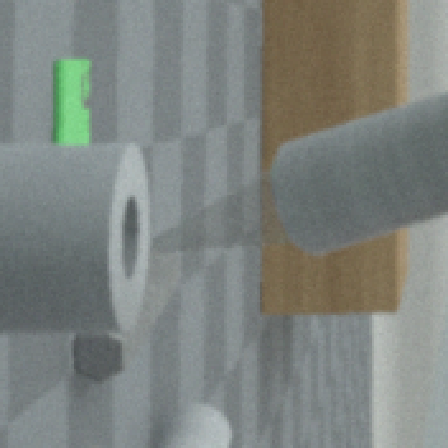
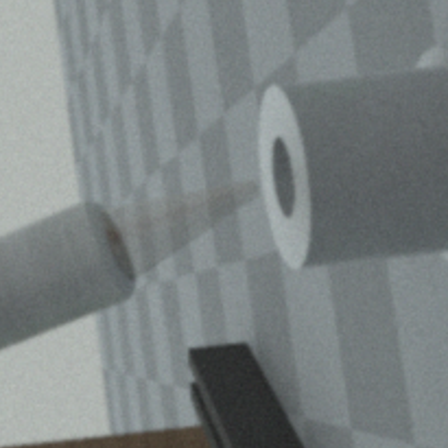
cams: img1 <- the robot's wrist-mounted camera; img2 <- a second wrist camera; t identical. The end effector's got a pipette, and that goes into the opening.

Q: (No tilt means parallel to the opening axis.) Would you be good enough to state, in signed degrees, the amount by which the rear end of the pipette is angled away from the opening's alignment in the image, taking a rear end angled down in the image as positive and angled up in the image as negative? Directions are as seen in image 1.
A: -15°
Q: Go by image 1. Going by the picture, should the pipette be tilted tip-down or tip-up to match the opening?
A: tip-up
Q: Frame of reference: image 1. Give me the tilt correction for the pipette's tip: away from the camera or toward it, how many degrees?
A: Toward the camera, 17°
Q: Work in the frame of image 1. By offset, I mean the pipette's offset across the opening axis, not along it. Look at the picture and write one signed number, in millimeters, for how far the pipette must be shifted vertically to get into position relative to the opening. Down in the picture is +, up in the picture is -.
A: -0.8 mm
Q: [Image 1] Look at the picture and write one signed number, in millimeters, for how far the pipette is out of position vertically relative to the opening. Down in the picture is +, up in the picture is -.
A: +0.8 mm
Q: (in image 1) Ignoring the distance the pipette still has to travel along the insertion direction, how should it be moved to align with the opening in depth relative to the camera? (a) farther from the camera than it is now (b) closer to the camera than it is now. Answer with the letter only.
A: a
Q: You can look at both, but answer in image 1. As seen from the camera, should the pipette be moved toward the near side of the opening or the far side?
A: far
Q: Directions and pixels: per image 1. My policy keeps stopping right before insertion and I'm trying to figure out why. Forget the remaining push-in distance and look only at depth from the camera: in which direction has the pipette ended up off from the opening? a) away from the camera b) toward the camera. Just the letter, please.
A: b
